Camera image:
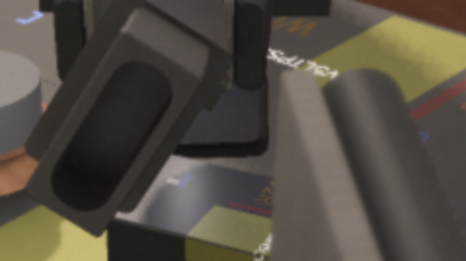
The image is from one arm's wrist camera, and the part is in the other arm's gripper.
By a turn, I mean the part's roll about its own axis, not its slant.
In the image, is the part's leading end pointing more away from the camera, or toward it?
Toward
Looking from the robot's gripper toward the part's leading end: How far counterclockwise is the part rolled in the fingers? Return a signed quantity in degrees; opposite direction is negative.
32
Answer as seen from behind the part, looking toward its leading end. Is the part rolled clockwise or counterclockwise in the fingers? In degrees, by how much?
Counterclockwise, 32 deg
